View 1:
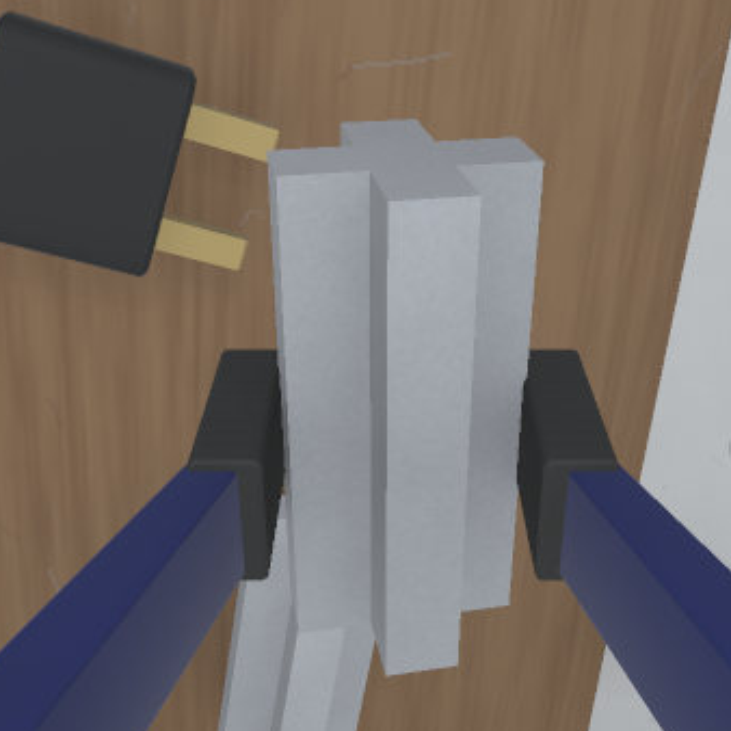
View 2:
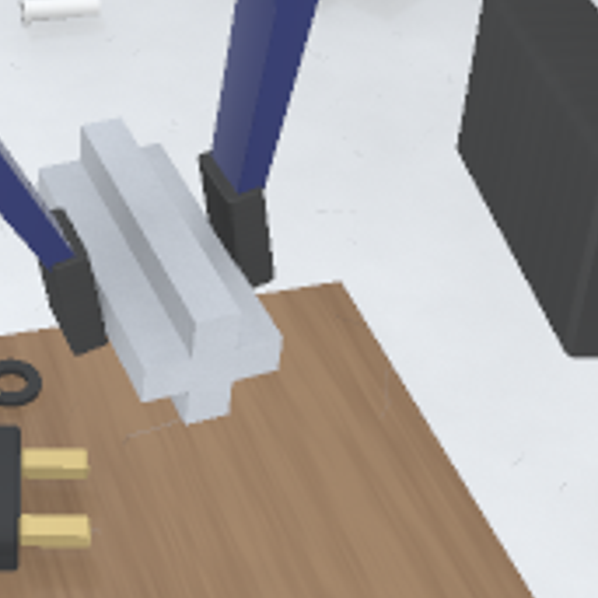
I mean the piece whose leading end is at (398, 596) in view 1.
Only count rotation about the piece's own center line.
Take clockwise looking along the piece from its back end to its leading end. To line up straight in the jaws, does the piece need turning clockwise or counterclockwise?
Clockwise
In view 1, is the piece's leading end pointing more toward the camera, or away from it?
Away
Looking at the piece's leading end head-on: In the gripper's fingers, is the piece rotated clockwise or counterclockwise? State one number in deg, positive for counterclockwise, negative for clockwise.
-11.4
